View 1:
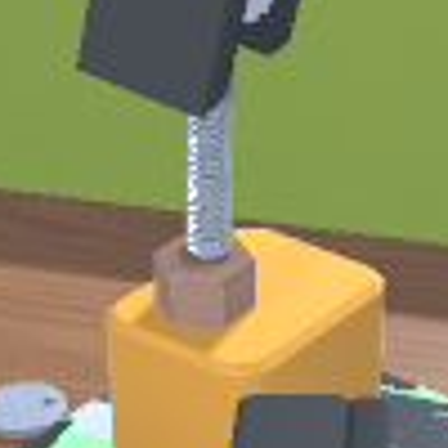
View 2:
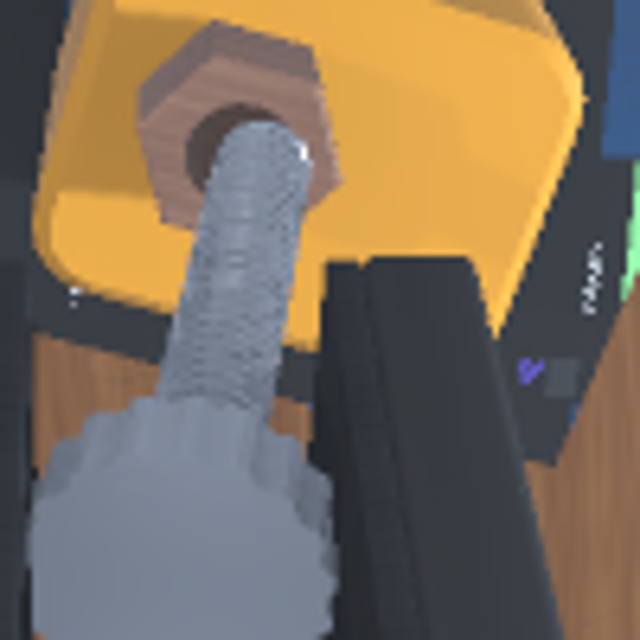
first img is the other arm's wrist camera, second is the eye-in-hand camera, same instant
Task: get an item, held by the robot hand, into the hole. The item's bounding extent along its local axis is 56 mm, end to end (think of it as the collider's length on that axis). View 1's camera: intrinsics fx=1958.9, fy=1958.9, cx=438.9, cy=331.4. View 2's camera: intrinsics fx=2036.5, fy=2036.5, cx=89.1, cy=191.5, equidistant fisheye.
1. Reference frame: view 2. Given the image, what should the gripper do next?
Tilt the item's tail end 8 degrees right and 4 degrees closer to the camera, pivoting on its leading end. Shift the item 0.19 cm left. Then slide it straight in.

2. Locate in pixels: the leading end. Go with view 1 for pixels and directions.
[209, 246]

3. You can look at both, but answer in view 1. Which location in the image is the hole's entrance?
[204, 254]

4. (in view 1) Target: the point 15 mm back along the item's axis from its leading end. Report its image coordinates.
[210, 176]

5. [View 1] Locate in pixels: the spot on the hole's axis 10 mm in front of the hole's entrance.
[202, 203]

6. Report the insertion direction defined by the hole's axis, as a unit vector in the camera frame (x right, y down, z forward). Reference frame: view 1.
[-0.04, 0.85, 0.52]

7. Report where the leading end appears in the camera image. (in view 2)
[263, 162]

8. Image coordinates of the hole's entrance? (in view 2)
[240, 156]

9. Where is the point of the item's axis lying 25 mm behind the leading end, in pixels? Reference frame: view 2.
[231, 317]

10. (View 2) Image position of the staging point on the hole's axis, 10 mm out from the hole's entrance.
[244, 203]

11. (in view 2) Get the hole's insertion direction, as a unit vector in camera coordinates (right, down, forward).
[0.04, -0.38, 0.92]

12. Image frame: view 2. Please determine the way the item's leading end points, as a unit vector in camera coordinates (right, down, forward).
[0.17, -0.46, 0.87]

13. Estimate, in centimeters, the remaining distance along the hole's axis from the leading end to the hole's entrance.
0.07 cm

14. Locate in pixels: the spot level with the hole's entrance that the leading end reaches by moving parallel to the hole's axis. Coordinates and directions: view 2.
[263, 159]

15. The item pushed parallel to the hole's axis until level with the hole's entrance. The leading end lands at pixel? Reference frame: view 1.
[209, 249]

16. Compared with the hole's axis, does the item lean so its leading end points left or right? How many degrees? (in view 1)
2 degrees left
